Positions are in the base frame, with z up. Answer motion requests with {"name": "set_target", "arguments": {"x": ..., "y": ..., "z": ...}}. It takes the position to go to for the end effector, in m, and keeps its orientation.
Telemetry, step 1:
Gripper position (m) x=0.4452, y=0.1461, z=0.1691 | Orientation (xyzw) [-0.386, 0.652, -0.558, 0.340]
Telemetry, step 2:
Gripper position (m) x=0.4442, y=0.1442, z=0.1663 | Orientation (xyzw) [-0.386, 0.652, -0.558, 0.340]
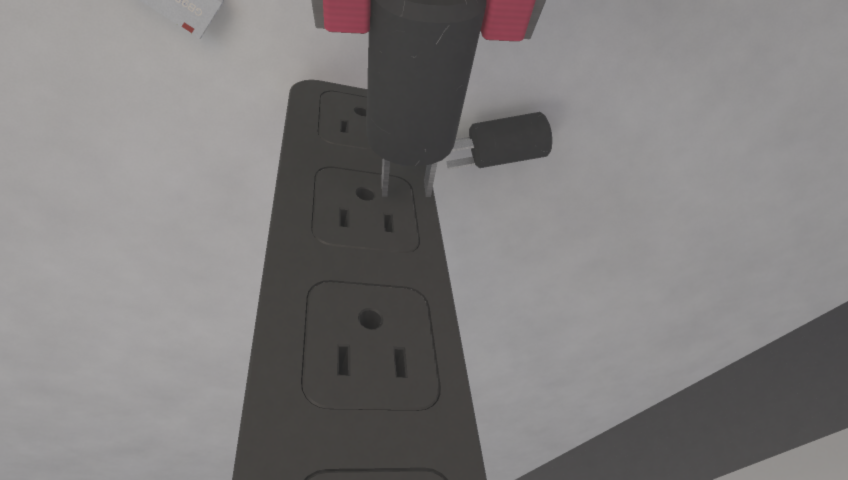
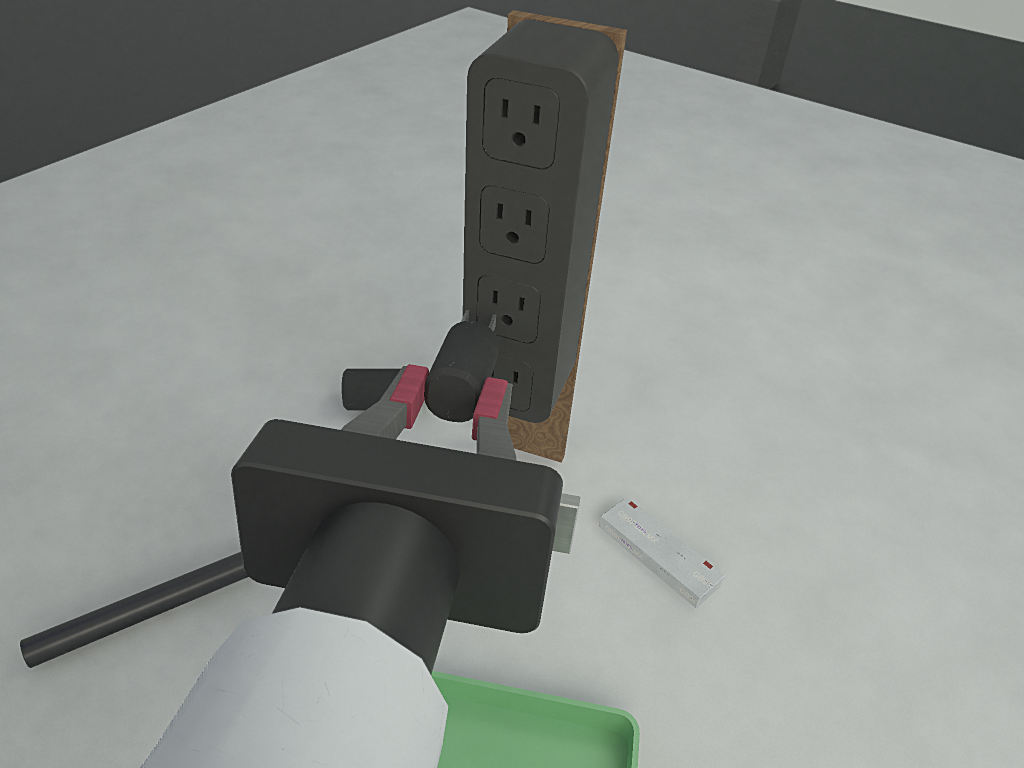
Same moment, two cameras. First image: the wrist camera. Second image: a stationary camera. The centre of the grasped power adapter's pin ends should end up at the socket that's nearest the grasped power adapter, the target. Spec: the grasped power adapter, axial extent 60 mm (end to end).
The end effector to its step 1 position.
{"name": "set_target", "arguments": {"x": 0.4452, "y": 0.1461, "z": 0.1691}}
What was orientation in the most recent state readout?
[-0.386, 0.652, -0.558, 0.340]
